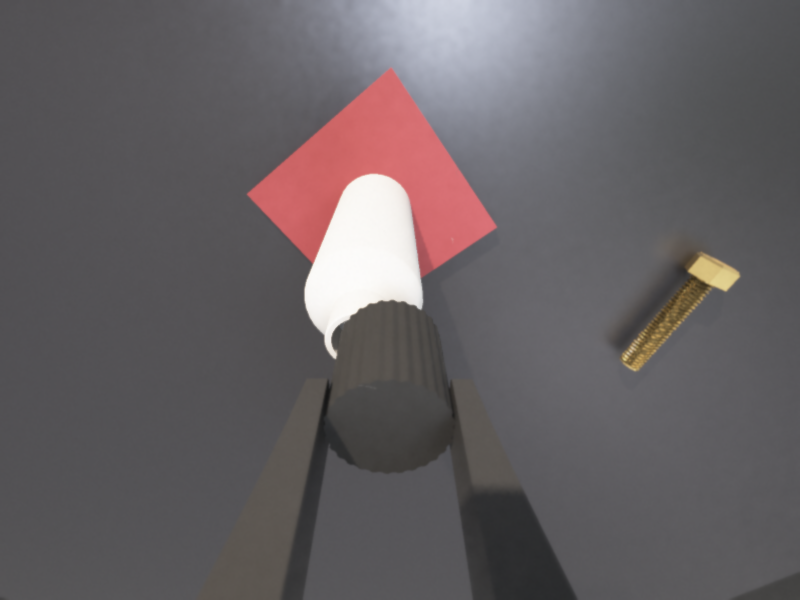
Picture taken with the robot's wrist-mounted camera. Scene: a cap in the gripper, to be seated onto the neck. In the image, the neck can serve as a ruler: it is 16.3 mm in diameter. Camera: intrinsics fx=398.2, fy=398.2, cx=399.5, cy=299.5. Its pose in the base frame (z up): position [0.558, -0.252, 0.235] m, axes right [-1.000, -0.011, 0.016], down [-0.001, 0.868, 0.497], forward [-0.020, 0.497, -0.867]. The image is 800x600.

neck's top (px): (359, 341)
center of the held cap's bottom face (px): (390, 342)
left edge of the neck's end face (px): (324, 339)
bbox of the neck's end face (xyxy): [324, 312, 393, 368]
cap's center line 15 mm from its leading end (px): (389, 385)
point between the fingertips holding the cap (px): (389, 399)
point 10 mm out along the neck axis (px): (355, 369)
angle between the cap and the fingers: 0°
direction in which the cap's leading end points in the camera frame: [-0.02, -0.49, 0.87]
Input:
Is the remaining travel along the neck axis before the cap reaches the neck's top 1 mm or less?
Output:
yes
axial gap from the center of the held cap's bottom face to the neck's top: 0.4 mm
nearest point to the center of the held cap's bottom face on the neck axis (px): (358, 342)
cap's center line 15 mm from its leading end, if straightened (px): (389, 386)
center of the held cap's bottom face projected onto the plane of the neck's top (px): (390, 341)
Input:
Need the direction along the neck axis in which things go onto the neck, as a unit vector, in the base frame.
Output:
[0.00, 0.00, -1.00]
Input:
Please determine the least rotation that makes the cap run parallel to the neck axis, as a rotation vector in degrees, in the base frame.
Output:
[0, 0, 0]
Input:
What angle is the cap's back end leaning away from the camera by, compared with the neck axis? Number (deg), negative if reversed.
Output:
0
